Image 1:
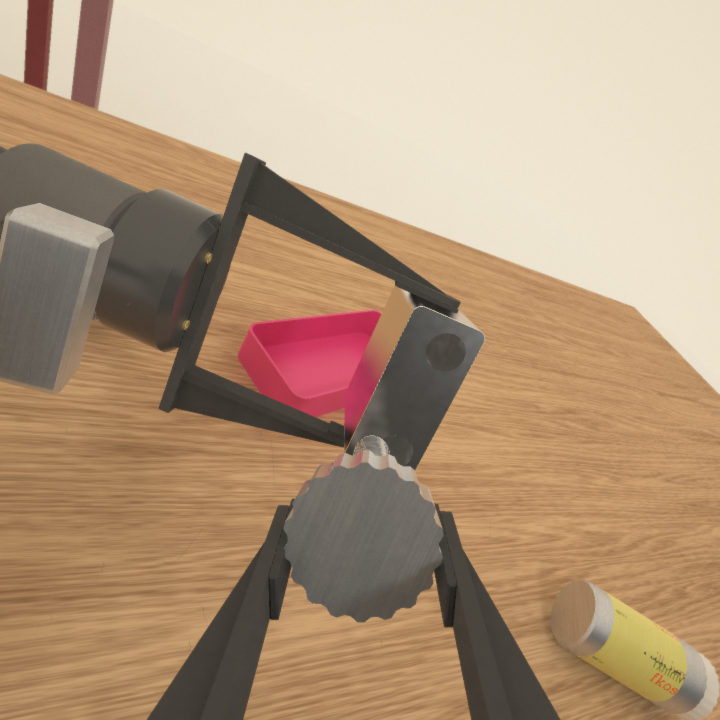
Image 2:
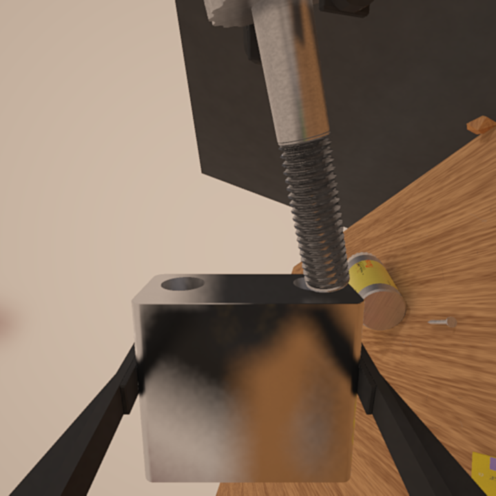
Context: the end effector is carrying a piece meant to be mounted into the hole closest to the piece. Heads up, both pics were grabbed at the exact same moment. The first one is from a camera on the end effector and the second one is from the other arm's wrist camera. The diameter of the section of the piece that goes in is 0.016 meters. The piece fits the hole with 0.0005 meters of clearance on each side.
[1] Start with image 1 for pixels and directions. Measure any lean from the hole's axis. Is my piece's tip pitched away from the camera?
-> Yes.

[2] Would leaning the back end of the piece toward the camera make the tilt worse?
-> Yes

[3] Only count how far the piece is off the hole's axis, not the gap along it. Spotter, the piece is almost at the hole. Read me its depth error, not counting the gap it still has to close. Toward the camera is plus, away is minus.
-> +3.9 mm

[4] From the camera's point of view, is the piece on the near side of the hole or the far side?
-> The near side.

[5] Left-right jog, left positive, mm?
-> -10.0 mm

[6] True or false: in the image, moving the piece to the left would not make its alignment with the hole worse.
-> False

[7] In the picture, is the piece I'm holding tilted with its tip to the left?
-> No
